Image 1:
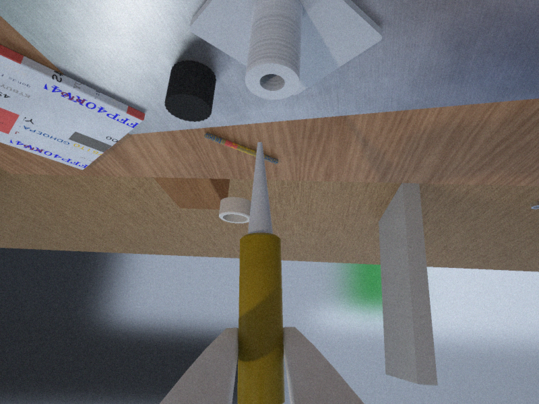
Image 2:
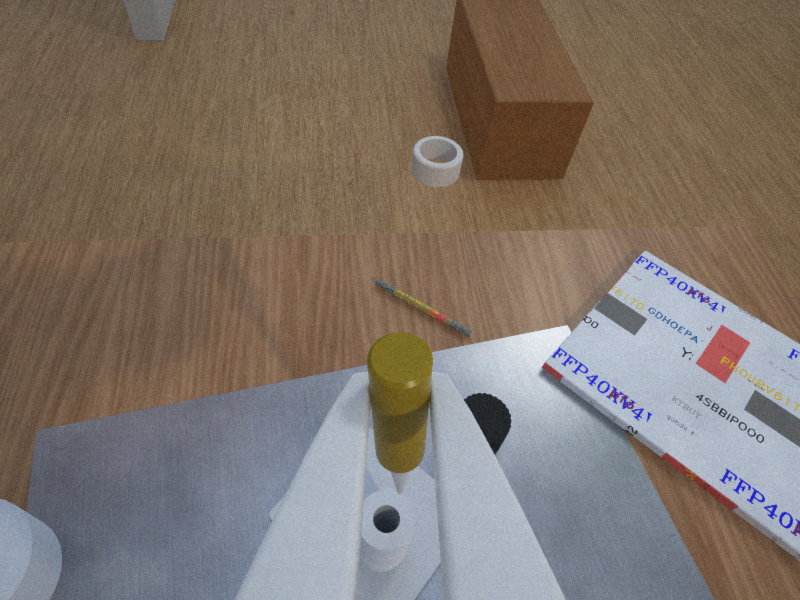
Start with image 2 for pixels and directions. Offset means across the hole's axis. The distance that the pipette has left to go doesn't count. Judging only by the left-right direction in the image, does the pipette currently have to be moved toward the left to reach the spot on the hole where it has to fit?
Yes
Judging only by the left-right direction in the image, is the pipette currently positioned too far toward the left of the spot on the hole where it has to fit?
No
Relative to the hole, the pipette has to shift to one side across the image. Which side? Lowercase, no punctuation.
left
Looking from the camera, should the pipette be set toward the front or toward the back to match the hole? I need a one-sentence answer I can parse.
It should be set toward the front.
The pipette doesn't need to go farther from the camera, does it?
No, it doesn't.
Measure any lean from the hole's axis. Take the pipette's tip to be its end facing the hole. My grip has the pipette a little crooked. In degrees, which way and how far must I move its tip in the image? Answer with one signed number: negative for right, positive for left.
4°
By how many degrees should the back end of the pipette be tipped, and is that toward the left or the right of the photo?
4°, toward the right.
